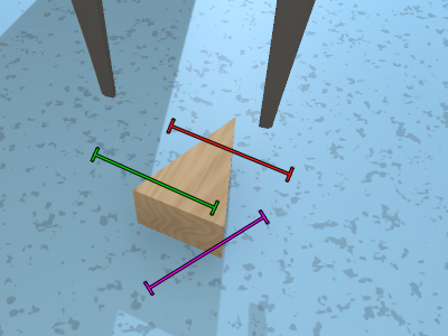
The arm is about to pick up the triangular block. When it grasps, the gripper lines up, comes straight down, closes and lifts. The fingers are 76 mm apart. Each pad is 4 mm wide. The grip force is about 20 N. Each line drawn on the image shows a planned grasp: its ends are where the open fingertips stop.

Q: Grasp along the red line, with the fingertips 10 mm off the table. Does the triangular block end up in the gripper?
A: Yes
